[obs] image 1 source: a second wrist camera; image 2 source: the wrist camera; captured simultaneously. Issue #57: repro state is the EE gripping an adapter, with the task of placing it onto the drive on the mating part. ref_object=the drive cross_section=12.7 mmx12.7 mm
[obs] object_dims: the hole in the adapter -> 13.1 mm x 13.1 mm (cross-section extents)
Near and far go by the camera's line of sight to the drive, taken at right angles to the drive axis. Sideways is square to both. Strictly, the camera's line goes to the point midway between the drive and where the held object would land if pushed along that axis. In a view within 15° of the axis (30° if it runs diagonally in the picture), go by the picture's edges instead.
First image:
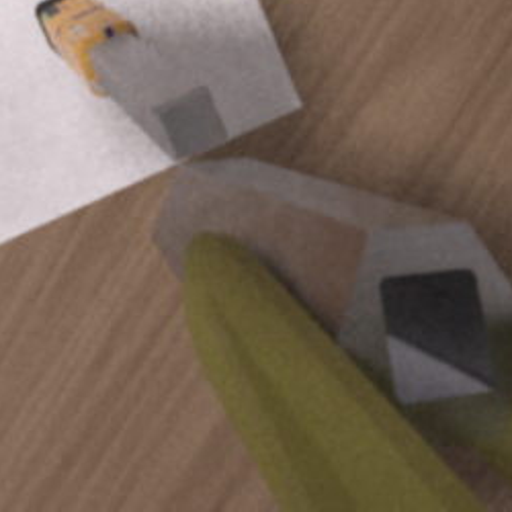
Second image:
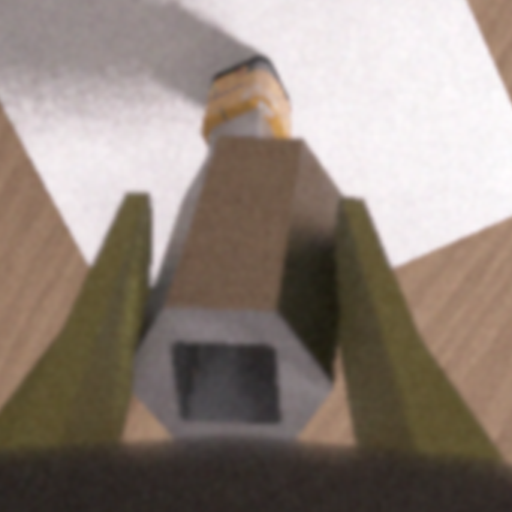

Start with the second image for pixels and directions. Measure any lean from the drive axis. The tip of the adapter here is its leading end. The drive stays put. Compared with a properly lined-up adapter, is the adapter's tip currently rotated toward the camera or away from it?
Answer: The tip is rotated 14.7° toward the camera.
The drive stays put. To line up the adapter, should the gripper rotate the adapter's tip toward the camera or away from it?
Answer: Rotate the tip 14.7° away from the camera.
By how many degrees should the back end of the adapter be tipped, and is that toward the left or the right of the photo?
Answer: 5.6°, toward the right.
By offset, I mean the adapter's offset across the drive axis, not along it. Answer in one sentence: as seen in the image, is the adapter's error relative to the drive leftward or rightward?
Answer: Its error is rightward.
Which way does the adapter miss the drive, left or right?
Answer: right
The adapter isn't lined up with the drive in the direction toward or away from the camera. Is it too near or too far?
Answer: Too near
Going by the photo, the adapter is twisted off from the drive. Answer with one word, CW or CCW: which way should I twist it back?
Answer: CCW
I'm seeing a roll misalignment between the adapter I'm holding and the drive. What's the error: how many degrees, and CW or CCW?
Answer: 23.0° CW
